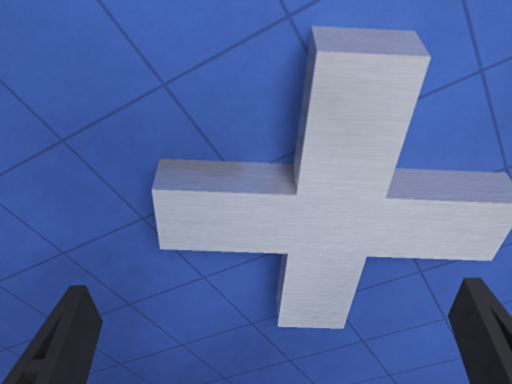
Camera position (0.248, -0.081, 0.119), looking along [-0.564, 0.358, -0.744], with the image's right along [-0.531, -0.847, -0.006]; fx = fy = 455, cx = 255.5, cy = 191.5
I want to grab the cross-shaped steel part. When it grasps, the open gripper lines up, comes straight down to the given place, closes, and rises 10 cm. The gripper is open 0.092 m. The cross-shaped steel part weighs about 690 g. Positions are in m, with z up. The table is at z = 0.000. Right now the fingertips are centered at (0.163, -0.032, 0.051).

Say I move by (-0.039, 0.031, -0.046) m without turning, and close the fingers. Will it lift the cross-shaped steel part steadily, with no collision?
No.

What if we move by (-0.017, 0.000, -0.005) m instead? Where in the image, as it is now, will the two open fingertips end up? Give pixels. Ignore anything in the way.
(142, 318) and (467, 313)

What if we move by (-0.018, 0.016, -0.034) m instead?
(124, 262) and (390, 256)

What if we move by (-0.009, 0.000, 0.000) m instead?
(119, 320) and (465, 315)
